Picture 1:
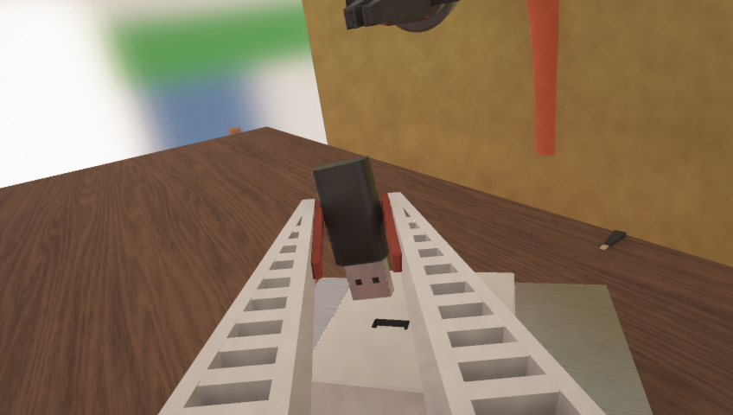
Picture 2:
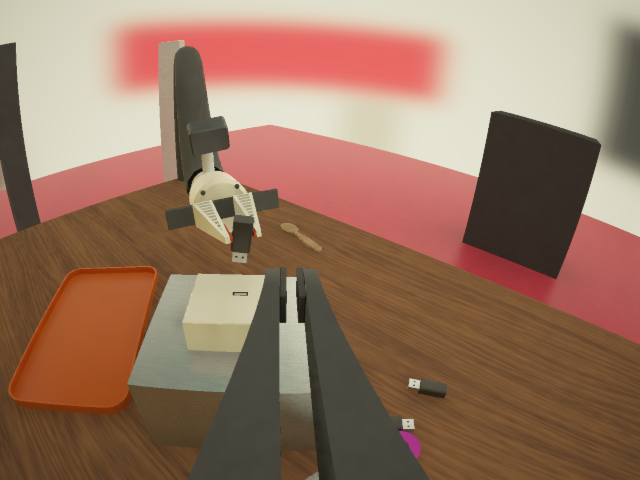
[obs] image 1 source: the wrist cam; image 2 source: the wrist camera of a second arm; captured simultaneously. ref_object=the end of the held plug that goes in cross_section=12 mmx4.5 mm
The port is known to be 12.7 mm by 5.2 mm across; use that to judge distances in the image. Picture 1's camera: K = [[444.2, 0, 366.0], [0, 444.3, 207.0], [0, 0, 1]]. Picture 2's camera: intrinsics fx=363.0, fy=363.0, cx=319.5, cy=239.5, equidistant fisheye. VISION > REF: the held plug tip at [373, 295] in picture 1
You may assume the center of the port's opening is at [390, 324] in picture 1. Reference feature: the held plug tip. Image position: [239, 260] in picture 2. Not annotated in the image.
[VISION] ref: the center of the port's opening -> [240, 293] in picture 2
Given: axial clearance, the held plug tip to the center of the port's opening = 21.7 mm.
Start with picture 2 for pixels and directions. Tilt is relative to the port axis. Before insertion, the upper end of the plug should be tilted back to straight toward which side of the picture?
Left
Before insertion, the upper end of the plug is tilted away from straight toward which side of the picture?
Right
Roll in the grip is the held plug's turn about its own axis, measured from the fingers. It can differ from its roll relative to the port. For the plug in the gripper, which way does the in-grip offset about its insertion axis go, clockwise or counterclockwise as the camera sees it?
clockwise
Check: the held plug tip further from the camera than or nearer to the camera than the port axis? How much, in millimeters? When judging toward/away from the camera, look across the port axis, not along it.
Further, 15.5 mm
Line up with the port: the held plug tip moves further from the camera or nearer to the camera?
Nearer
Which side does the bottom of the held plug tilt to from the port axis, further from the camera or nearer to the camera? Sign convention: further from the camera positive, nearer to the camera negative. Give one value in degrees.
7.7
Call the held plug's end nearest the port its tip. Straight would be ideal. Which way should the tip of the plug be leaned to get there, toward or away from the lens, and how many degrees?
Toward the lens, 7.7°
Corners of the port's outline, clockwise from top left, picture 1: [375, 318], [410, 320], [407, 330], [371, 327]
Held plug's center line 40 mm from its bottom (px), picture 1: [340, 164]
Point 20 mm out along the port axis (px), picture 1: [383, 273]
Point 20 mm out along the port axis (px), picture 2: [239, 273]
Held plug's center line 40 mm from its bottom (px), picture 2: [243, 219]
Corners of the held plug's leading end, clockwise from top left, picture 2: [232, 258], [246, 259], [246, 263], [231, 261]
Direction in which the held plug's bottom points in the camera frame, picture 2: [-0.21, 0.81, 0.55]
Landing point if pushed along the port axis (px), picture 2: [240, 282]
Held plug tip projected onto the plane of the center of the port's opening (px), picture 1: [383, 354]
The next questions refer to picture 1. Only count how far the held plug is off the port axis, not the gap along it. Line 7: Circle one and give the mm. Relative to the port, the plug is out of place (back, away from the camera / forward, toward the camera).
Forward, toward the camera, 15.0 mm
